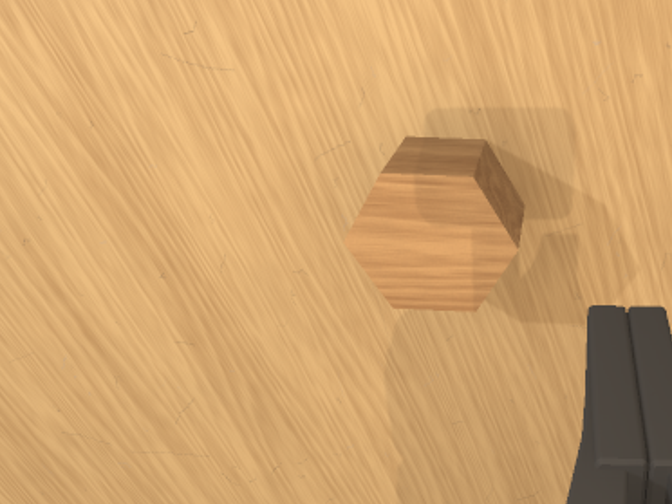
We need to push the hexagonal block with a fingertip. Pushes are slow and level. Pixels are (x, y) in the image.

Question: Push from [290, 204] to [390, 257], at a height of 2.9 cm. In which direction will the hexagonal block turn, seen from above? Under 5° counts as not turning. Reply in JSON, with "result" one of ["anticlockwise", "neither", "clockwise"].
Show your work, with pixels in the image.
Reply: In the image, it goes mostly right.
The center of mass is at [440, 222]. Projected to the push's height, it's at [433, 238].
The push's line passes below the center of mass.
Pushing right, below the center of mass, turns it counterclockwise.
Answer: {"result": "anticlockwise"}
